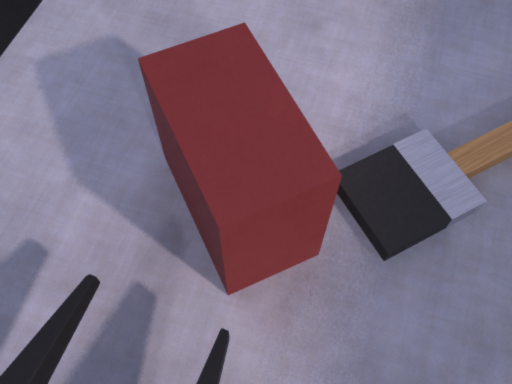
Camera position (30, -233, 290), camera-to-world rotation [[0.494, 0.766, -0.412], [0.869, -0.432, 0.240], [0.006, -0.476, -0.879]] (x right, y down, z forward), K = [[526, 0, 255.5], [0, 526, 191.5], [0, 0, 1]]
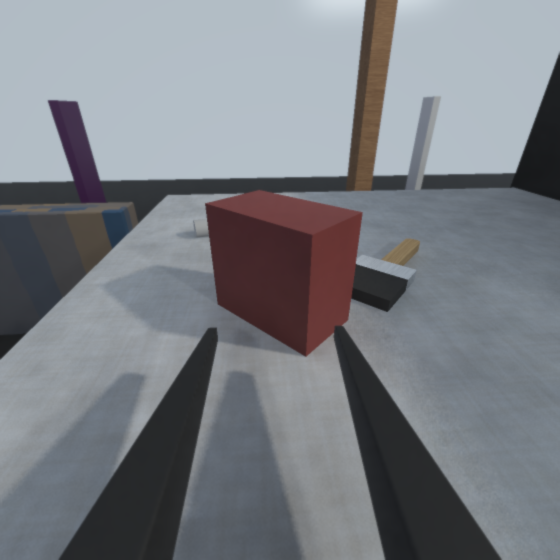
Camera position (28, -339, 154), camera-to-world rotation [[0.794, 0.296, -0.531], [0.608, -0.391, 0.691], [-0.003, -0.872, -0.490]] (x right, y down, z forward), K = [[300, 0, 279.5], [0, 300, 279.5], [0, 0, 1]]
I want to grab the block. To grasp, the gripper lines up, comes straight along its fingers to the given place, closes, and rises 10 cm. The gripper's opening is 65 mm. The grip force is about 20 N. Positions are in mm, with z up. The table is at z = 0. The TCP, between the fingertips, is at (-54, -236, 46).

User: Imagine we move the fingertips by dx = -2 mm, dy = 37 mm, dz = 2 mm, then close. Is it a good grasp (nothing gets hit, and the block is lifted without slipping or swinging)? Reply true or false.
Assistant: false

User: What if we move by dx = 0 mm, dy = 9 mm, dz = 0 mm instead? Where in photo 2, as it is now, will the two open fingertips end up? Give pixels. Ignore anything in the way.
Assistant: (229, 325) and (341, 323)

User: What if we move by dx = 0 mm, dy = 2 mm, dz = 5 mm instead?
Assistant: (218, 325) and (336, 323)
